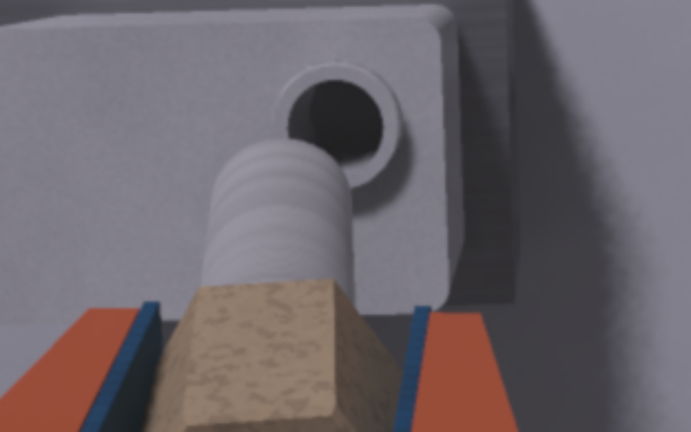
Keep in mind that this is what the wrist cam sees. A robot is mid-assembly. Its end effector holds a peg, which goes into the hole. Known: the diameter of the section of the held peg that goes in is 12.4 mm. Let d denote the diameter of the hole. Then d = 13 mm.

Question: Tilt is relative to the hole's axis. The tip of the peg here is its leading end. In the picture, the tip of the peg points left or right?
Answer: left
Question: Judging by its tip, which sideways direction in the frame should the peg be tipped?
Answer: Right
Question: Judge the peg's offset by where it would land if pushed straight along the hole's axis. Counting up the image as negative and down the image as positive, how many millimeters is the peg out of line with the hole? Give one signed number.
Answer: -2.8 mm
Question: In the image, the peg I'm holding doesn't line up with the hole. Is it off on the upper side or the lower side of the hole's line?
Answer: upper
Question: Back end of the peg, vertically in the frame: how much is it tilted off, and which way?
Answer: 17°, down
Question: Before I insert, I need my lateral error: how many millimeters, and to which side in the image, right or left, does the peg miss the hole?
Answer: 5.1 mm, right
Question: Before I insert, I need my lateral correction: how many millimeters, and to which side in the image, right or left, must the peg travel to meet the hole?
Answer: 5.1 mm, left
